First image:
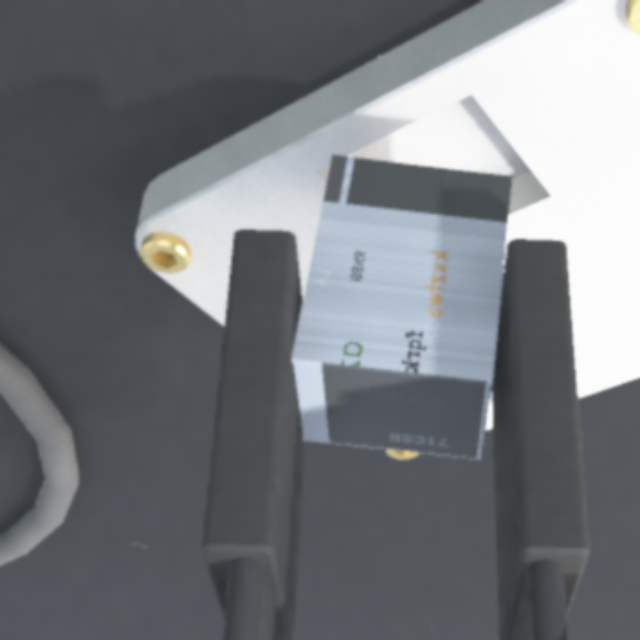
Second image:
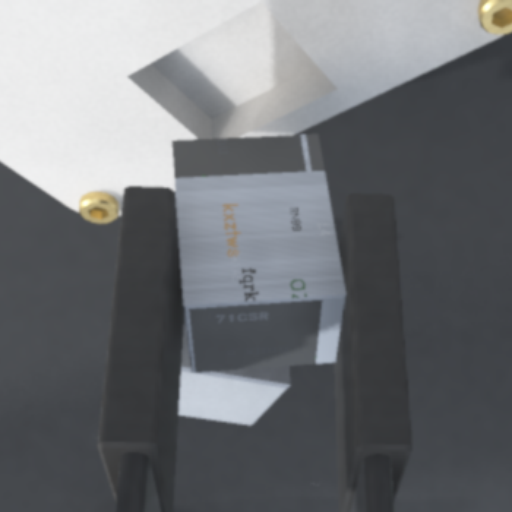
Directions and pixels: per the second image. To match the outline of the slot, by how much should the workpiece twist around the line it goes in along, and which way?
Anticlockwise, 36°.

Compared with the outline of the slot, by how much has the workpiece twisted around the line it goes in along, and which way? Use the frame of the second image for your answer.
Clockwise, 36°.

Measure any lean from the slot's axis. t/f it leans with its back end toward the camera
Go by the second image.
true

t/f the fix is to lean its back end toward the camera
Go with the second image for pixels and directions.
false

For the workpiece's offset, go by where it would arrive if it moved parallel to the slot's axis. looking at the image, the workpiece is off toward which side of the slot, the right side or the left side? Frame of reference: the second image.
the right side

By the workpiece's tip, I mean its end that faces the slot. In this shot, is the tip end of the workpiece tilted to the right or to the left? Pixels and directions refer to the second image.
It's tilted to the left.

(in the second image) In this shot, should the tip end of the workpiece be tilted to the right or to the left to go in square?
It should be tilted to the right.

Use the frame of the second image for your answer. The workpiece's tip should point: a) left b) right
b

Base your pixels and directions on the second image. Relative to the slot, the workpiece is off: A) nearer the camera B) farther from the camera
B
